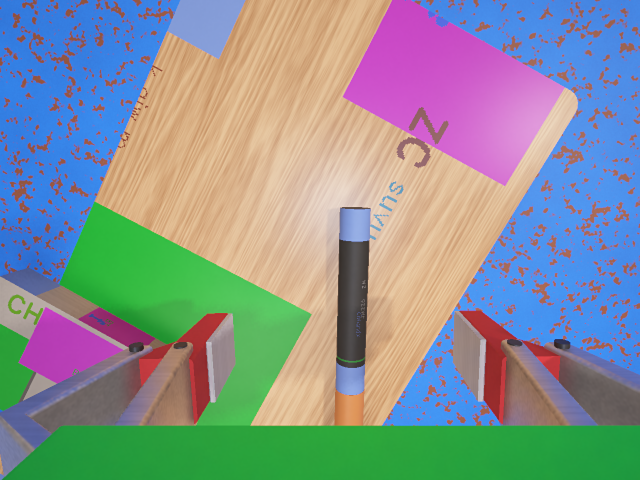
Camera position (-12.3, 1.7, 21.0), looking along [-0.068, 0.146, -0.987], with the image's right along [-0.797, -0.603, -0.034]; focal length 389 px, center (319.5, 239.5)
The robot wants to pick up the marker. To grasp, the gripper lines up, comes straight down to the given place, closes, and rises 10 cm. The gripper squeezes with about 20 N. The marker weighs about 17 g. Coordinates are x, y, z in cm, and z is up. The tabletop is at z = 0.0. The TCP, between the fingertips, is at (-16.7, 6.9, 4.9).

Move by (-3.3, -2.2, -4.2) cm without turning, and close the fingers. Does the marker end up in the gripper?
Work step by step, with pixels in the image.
Open fingertips: (325, 312) and (503, 310)
Their height above the table: 0.8 cm
Way in: clear.
The fingers overlap it by 0.8 cm from their tips.
Width at the pads: 2.0 cm
Once gripped, the pads press on it head-on.
Weight: about 17 g
Center of mass: (351, 336), 1.4 cm horizontally from the middle of where it's gripped
The pads can hold that.
Answer: Yes.

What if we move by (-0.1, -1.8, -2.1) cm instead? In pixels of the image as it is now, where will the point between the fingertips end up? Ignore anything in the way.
(367, 292)

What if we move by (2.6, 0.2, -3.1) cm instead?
(298, 285)
